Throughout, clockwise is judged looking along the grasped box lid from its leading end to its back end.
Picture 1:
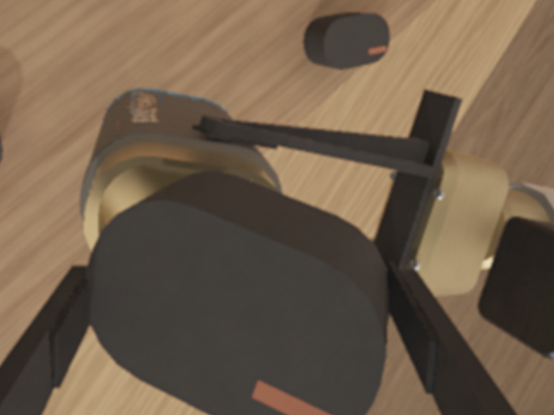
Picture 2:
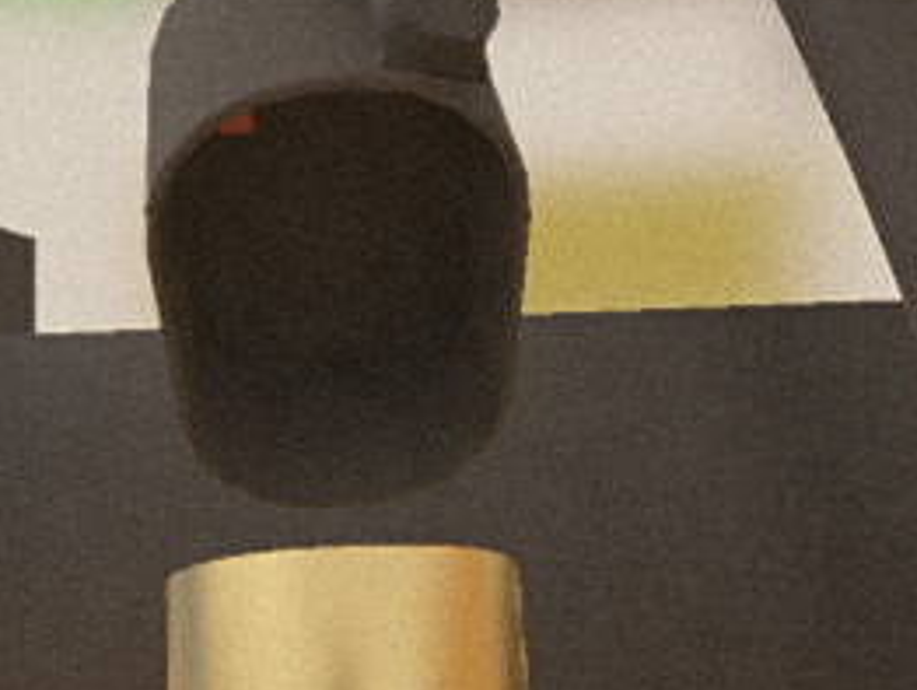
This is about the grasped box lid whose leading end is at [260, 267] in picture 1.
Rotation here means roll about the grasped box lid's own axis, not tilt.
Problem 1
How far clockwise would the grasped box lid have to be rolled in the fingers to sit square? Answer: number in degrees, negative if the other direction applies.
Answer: 17

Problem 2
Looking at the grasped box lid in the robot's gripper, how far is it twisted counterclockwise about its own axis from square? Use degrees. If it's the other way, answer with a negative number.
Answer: 17

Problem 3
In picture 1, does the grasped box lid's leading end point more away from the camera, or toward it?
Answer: Away
